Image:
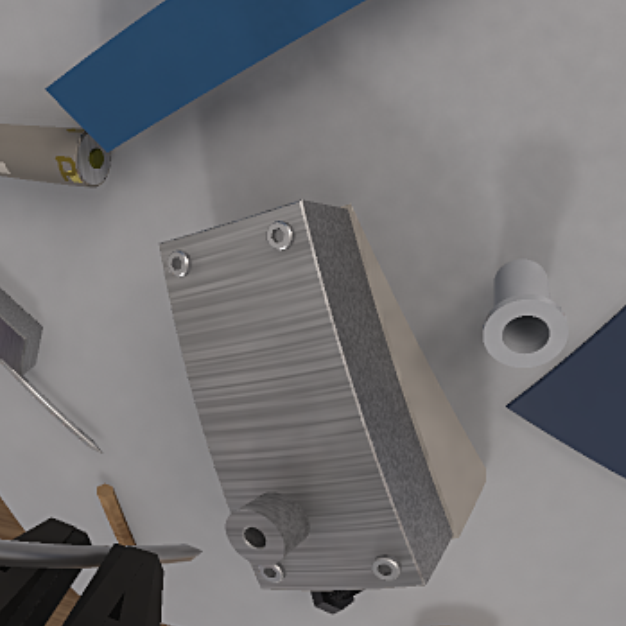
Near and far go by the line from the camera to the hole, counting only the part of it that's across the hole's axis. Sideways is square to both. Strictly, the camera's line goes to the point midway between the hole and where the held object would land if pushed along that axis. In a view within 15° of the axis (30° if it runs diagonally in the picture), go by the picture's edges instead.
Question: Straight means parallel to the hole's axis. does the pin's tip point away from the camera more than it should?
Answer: yes

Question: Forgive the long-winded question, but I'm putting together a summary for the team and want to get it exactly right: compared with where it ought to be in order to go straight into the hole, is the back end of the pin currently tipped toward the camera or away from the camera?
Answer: Toward

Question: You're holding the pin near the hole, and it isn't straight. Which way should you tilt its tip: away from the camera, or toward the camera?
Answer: toward

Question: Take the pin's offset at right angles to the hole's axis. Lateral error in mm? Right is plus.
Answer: -3.1 mm

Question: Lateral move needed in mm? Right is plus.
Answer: 3.1 mm

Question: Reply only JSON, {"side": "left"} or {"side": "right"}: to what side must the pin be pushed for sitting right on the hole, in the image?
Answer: {"side": "right"}
